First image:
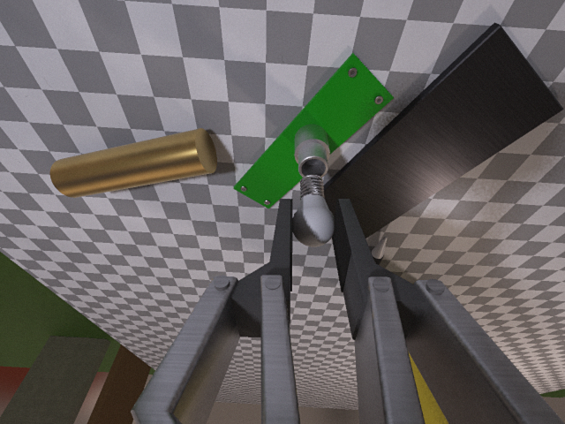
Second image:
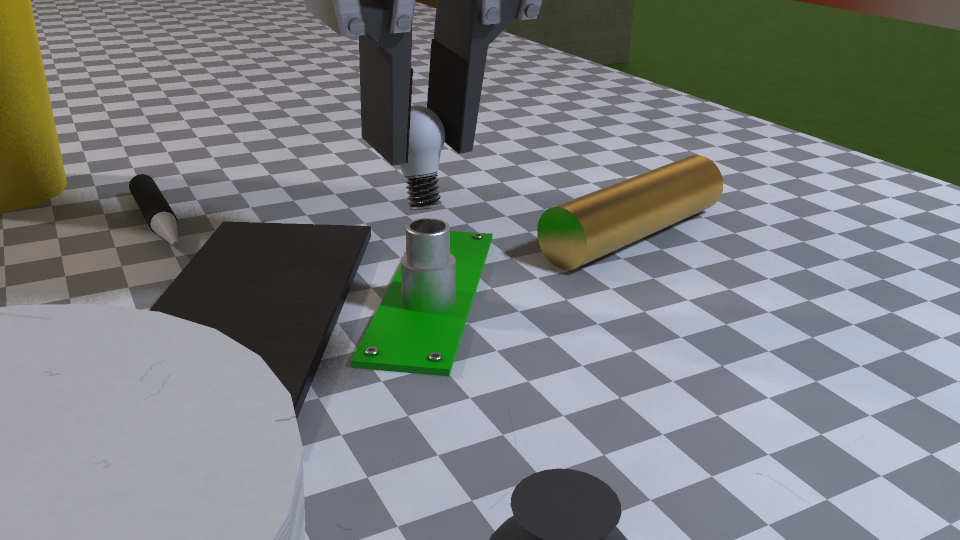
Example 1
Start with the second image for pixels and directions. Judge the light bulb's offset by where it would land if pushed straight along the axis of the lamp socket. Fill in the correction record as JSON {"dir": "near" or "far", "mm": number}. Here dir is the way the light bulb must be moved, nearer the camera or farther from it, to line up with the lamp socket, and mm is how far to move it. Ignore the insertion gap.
{"dir": "near", "mm": 3.2}

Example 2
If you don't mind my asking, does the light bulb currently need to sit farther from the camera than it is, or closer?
closer

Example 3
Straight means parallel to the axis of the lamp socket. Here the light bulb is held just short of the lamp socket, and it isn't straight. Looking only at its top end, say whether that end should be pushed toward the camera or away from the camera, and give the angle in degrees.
Toward the camera, 13°

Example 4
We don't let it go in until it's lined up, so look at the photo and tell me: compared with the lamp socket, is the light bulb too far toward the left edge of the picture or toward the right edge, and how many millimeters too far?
Toward the left edge, 0.7 mm

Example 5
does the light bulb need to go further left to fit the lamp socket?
no

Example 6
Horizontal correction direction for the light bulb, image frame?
right

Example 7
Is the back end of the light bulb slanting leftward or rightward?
It slants leftward.

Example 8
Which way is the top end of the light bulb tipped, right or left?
It's tipped left.
